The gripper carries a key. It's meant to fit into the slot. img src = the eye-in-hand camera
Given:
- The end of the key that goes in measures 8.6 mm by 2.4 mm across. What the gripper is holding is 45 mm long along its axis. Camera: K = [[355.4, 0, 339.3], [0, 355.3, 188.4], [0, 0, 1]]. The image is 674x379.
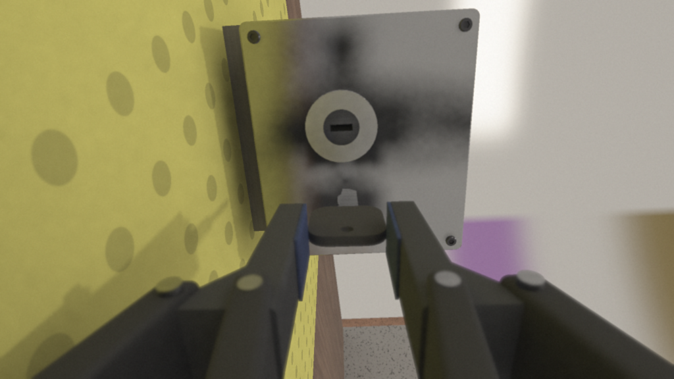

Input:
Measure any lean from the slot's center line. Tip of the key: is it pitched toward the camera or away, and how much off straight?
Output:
Away, 2°
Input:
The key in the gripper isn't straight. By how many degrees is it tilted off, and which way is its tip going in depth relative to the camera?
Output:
2°, tip away from the camera
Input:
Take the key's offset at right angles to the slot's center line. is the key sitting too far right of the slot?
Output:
yes
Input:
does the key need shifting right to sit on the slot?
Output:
no
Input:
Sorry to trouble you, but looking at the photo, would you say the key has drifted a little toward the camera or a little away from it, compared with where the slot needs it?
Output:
away
